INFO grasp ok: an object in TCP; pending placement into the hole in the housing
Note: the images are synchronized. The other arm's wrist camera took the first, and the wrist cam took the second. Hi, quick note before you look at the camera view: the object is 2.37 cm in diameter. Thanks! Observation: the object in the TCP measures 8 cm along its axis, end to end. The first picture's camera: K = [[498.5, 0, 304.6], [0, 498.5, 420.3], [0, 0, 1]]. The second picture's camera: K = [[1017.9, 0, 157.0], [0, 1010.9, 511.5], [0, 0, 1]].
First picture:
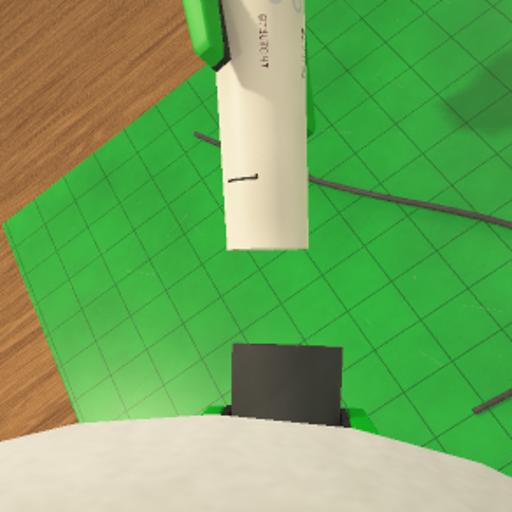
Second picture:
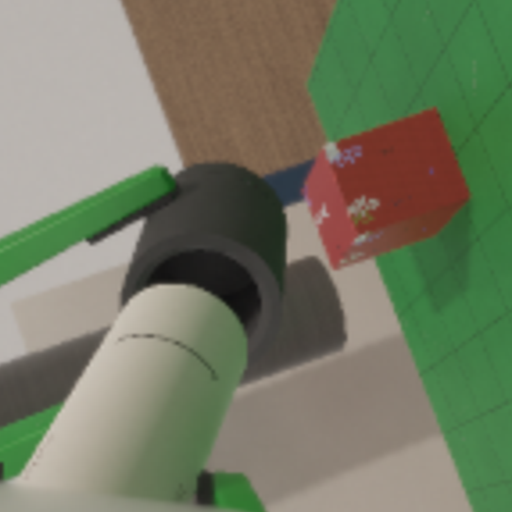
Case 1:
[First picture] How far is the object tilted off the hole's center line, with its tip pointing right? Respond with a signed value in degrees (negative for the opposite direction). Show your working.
Tip at (268, 249)
50 mm back along its center line: (260, 48)
If it were straight, that would be at (272, 61)
The difference has a component of 11.3 px left
At about 3.72 px/mm, that's 11.3 / 3.72 = 3.0 mm
Its tail end leans asin(3.0 / 50) = 3° that way, so its tip points right
So: 3
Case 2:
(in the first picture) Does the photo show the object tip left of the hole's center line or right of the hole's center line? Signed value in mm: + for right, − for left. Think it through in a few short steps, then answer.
Tip at (268, 249), hole at (287, 344)
Gap along the axis ≈ 27.5 mm
Pushed straight in, it lands at (266, 344)
Its miss has a component of 21.5 px left
Scale that way ≈ 3.35 px/mm
Offset = 21.5 / 3.35 = 6.4 mm
So: -6.4
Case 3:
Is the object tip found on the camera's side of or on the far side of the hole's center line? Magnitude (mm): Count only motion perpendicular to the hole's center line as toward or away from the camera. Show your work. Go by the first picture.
The first picture: tip at (268, 249), hole at (287, 344)
The second picture: tip at (181, 345), hole at (200, 310)
Let g be the gap along the axis, d the offset away from the first picture's camera, and s the offset to the right in the first picture
s ≈ -6.4 mm
In the first picture it looks 27.5 mm out along the axis: 1.0 g + 0.01 d = 27.5
In the second picture it looks -2.1 mm across the axis (right is positive): 0.7 d + 0.71 s = -2.1
Solving: g = 27.5 mm, d = 3.5 mm
So: 3.5 mm to the far side
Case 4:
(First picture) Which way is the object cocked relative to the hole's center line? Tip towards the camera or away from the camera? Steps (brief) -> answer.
If it were straight, the object would be seen about 100° from end-on
It's seen about 92° from end-on
Its tail end leans 100 - 92 = 8° towards the camera, so its tip points away from the camera
So: Away
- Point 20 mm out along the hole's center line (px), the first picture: (289, 275)
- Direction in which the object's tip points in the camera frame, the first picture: [0.02, 0.95, 0.30]
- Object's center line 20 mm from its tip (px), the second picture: (149, 408)
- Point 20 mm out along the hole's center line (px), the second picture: (190, 360)
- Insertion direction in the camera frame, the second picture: [0.13, -0.62, 0.77]
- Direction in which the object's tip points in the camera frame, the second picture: [0.27, -0.63, 0.73]
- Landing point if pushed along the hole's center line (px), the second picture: (196, 276)
